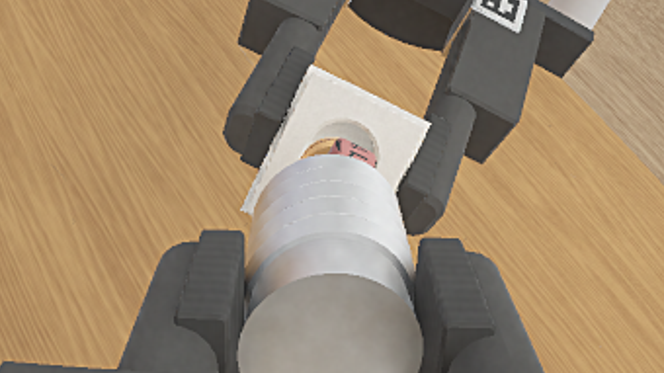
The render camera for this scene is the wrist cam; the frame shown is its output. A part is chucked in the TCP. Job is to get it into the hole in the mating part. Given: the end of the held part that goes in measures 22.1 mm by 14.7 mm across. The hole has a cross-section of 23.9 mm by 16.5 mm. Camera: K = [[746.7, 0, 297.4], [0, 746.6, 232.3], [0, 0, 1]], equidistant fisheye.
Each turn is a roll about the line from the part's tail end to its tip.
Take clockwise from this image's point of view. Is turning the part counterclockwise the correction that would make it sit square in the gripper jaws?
Yes
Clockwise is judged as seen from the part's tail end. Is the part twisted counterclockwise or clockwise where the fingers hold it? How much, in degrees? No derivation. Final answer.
Clockwise, 25°
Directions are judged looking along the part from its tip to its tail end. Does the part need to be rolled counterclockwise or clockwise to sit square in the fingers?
Clockwise
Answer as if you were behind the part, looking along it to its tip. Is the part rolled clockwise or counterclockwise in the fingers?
Clockwise
